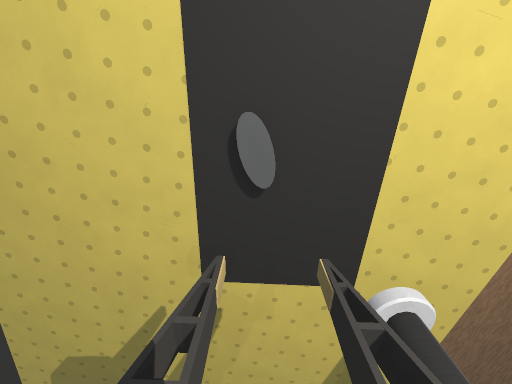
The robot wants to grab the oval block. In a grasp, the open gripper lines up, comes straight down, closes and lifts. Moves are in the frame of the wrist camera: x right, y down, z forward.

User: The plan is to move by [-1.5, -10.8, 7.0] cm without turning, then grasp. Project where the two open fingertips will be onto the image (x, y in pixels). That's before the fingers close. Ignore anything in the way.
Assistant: [220, 134] and [282, 135]

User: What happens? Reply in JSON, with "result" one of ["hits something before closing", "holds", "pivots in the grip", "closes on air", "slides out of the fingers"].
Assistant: {"result": "holds"}

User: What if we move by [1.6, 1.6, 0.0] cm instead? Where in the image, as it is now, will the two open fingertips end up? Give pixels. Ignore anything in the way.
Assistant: [249, 288] and [342, 291]

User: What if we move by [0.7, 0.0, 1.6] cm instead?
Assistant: [238, 257] and [321, 259]

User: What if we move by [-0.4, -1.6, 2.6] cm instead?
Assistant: [225, 233] and [303, 235]

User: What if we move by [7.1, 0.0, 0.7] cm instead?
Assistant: [325, 261] and [414, 263]

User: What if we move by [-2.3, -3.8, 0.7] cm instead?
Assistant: [195, 208] and [283, 210]

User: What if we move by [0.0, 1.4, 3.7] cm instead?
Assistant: [231, 266] and [305, 268]

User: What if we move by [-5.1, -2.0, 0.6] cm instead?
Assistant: [154, 234] and [243, 236]
